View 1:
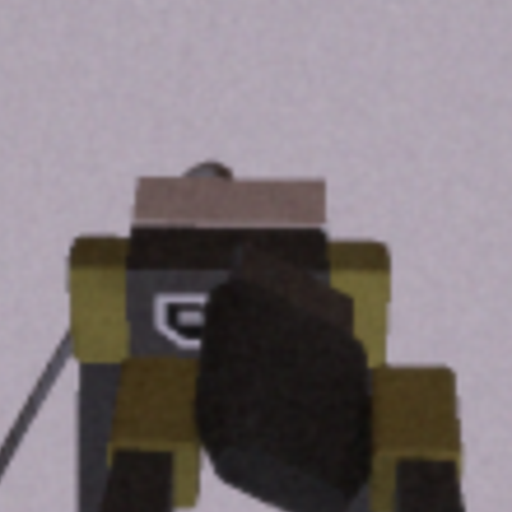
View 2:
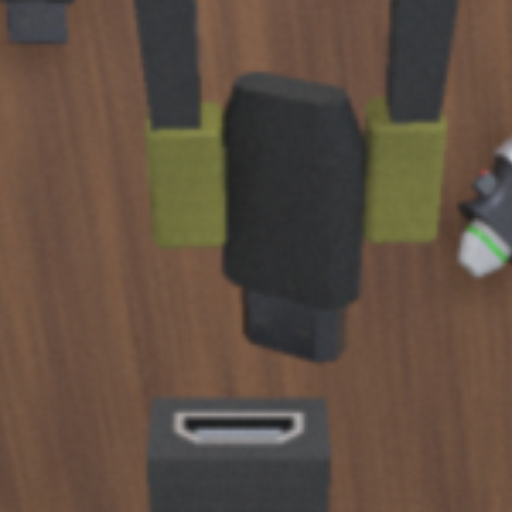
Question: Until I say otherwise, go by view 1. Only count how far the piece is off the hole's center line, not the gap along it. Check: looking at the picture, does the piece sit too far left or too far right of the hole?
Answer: Too far right
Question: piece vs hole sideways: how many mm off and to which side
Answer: 7 mm, right
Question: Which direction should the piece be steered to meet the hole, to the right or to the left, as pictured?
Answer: It should be steered to the left.
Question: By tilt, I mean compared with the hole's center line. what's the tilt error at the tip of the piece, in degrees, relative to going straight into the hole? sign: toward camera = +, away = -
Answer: +2.7°
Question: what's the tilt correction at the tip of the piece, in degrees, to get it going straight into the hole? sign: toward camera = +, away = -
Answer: -2.7°
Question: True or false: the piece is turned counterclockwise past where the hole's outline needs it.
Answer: False
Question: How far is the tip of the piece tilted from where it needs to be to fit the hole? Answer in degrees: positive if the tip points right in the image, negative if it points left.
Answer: +1.6°
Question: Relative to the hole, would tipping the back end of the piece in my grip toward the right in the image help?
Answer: Yes
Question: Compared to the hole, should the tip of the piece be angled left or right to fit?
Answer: Left.
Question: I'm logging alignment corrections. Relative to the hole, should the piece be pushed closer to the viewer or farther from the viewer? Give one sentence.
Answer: It should be pushed farther from the viewer.
